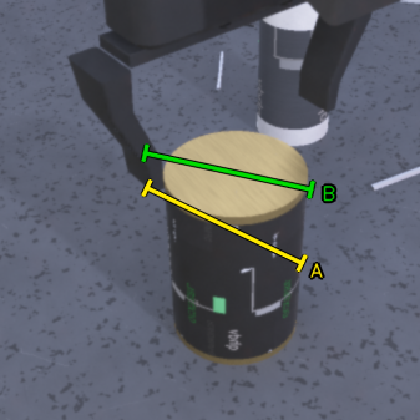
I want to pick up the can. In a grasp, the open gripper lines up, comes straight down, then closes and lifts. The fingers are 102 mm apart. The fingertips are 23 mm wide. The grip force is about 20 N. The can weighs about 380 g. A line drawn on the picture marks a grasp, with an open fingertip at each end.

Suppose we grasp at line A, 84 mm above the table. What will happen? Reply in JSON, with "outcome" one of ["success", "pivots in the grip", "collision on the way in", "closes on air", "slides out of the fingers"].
{"outcome": "success"}
